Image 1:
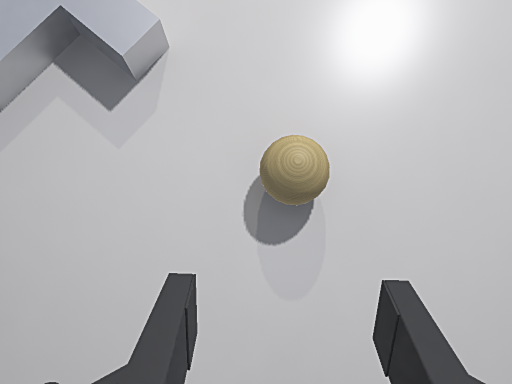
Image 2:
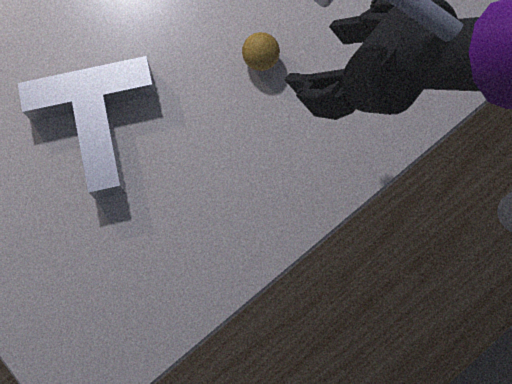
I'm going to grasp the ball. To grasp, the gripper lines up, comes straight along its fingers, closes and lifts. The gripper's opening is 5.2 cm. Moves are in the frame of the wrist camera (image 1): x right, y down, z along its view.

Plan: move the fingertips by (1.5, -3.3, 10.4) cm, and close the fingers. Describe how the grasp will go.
It's held firmly, and lifts cleanly.

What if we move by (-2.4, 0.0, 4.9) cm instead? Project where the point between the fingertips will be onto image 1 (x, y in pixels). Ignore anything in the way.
(218, 274)

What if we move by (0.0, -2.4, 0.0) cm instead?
(286, 223)

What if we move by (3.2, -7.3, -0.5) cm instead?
(405, 47)

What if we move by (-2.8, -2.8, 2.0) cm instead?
(197, 208)

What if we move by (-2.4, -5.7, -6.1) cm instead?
(154, 27)

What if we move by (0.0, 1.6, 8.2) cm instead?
(275, 294)

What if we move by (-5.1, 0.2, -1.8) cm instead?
(86, 334)
